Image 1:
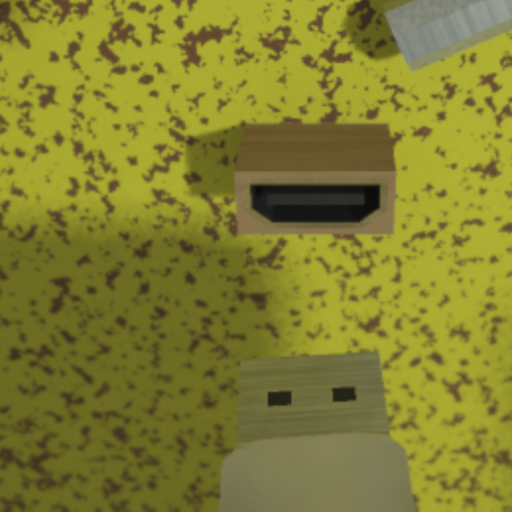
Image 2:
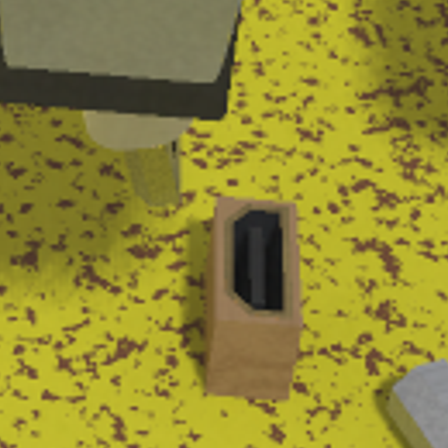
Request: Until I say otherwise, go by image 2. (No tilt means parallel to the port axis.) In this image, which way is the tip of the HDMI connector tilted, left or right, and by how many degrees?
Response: Right, 14.3 degrees
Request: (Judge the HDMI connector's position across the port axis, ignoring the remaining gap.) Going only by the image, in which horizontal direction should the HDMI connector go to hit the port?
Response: Rightward
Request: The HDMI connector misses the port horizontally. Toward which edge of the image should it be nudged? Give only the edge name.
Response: right
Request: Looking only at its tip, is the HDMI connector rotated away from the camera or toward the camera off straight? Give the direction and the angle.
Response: Away from the camera, 5.5°
